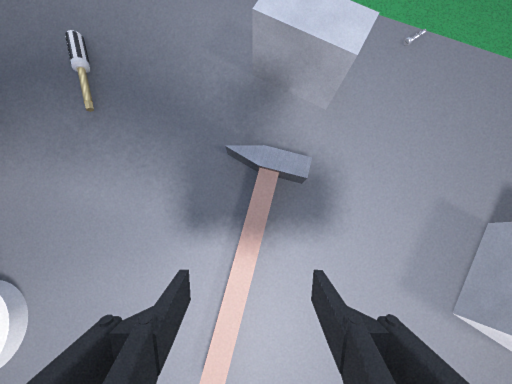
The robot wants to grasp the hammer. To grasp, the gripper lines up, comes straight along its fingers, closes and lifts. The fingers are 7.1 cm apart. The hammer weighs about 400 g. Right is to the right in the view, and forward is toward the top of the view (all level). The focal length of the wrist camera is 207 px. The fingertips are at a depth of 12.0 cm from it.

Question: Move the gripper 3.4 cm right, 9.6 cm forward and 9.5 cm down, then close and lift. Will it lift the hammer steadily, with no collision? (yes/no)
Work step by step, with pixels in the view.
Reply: Open fingertips: (250, 174) and (312, 175)
Their height above the table: 1.2 cm
Way in: clear.
The fingers overlap it by 1.3 cm from their tips.
Width at the pads: 5.9 cm
Once gripped, the pads press on it about 15° from head-on.
Weight: about 400 g
Center of mass: (270, 175)
The pads can hold that.
Answer: yes
